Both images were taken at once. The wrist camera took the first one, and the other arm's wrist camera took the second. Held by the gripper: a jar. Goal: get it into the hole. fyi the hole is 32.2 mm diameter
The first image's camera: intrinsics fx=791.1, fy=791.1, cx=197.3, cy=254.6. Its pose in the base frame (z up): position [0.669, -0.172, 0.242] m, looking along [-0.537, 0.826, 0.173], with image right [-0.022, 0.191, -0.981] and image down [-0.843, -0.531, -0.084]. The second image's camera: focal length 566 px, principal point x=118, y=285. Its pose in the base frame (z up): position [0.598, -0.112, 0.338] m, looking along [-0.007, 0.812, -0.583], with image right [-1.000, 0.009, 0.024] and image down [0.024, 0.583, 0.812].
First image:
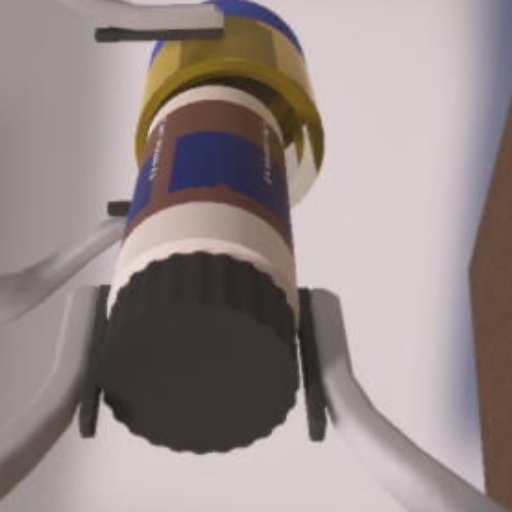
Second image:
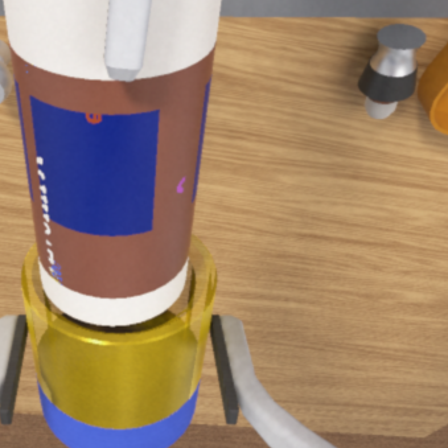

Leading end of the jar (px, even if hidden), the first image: x=215, y=147
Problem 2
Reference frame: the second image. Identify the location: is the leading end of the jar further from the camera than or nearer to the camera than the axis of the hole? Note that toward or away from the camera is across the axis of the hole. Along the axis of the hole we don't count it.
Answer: Nearer
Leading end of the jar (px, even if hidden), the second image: x=113, y=276
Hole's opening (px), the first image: x=229, y=151
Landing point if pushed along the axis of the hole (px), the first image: x=215, y=146
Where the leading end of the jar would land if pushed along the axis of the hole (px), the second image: x=113, y=278
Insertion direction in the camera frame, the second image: [0.00, 0.71, 0.70]
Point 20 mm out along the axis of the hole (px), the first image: x=230, y=197
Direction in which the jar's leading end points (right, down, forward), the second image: [0.00, 0.69, 0.72]
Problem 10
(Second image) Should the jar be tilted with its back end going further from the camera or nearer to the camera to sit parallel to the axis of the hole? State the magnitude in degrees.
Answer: Further, 1.7°
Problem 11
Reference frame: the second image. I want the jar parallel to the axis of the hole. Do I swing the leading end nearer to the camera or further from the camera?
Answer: Nearer
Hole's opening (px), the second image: x=119, y=268
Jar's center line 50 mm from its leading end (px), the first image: x=205, y=284
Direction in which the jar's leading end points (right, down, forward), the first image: [0.05, -0.55, 0.83]
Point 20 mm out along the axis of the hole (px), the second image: x=119, y=187
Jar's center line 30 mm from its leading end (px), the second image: x=113, y=148
